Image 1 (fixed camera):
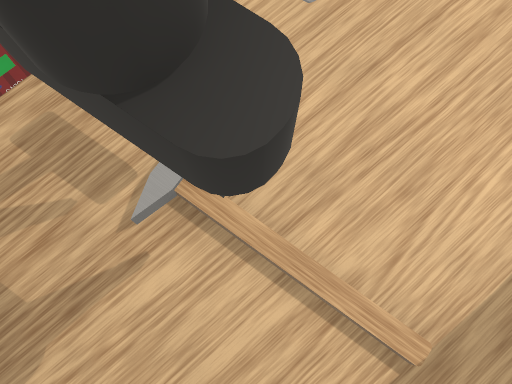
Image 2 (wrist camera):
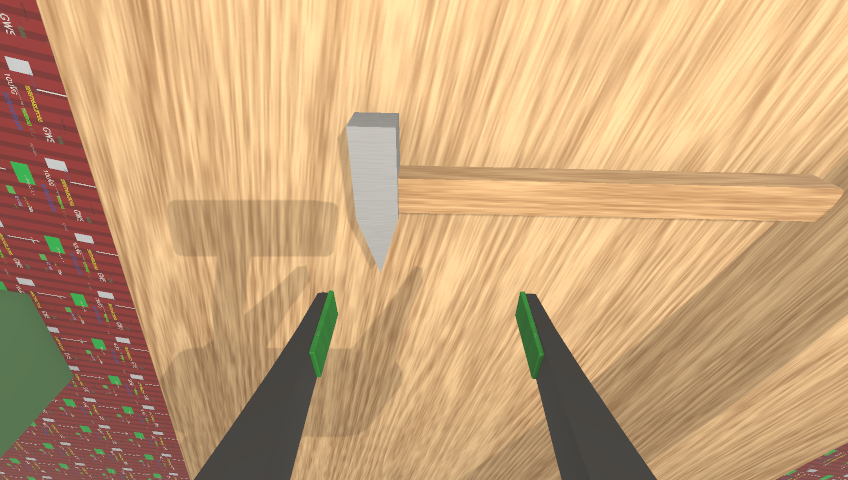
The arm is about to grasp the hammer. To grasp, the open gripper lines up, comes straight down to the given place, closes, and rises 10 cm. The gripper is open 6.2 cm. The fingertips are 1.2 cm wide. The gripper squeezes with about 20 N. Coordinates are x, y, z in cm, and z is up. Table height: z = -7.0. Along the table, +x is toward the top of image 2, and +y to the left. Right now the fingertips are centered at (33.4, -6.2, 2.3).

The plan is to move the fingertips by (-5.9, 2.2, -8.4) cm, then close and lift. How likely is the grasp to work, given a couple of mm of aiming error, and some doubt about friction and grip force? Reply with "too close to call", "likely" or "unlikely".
unlikely

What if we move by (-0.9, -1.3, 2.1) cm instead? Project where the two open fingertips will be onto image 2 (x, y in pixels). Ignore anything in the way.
(369, 372) and (569, 373)

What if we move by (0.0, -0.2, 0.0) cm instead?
(341, 302) and (522, 303)

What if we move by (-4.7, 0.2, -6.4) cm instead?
(368, 279) and (477, 280)

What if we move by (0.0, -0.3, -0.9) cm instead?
(350, 285) and (522, 286)

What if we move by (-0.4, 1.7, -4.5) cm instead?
(320, 235) and (458, 236)

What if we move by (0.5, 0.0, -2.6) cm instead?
(348, 245) and (505, 246)

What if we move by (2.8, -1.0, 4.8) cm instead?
(314, 381) and (648, 384)

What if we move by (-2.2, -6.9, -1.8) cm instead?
(516, 309) and (665, 310)
